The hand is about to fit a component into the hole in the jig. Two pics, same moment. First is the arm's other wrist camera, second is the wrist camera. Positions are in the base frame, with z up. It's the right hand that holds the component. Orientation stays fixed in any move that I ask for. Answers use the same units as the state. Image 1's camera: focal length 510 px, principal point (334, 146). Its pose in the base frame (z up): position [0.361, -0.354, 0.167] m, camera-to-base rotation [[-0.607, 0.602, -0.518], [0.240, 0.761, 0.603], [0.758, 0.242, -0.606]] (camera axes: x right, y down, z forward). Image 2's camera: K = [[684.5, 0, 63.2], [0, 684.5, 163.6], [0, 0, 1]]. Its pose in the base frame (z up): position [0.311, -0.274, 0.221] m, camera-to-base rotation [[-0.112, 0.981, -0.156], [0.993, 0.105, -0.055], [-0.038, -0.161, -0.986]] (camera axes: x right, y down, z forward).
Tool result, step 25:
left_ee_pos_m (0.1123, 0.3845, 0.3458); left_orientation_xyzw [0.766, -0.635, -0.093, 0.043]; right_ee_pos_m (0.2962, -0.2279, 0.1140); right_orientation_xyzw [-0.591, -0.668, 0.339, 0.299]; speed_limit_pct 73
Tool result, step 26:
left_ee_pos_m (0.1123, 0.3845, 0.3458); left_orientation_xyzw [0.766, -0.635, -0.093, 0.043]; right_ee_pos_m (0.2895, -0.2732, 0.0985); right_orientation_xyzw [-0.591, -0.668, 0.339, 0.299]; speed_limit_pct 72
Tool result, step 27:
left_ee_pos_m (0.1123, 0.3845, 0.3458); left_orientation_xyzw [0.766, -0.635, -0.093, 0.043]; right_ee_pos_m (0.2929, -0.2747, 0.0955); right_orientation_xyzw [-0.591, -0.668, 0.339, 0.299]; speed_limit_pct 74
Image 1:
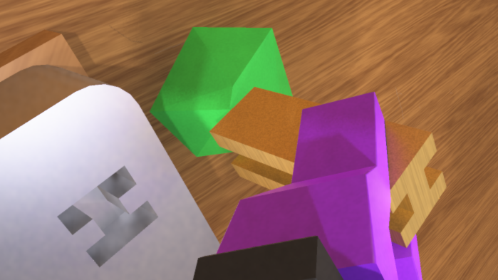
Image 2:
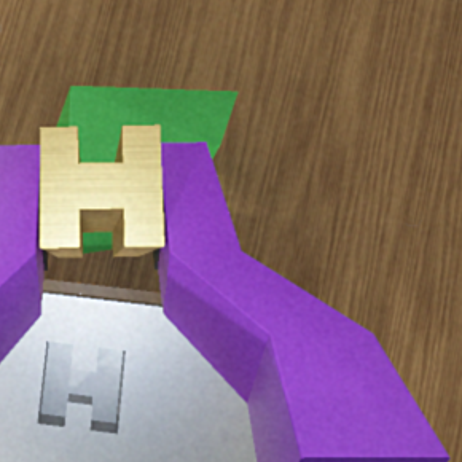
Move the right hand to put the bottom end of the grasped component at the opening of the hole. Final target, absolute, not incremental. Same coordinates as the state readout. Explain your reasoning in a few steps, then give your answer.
Now at (0.2929, -0.2747, 0.0955)
Move by (0.0411, 0.0006, -0.0108)
x: 0.2929 + 0.0411 = 0.3340
y: -0.2747 + 0.0006 = -0.2741
z: 0.0955 - 0.0108 = 0.0847
So: (0.3340, -0.2741, 0.0847)
